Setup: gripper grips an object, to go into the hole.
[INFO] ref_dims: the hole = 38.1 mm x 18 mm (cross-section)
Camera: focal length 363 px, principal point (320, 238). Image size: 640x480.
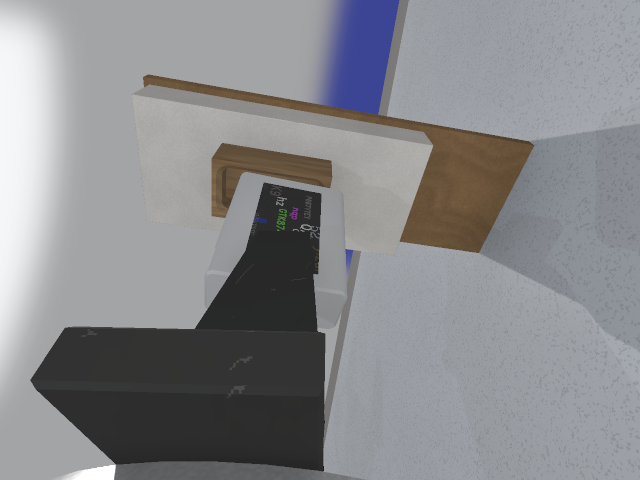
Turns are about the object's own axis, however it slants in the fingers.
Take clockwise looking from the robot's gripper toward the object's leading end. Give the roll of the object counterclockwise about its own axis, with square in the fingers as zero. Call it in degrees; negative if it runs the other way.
-12
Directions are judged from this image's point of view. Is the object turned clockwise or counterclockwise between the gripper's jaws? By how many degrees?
Clockwise, 12 degrees
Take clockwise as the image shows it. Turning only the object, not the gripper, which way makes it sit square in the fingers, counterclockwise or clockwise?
Counterclockwise
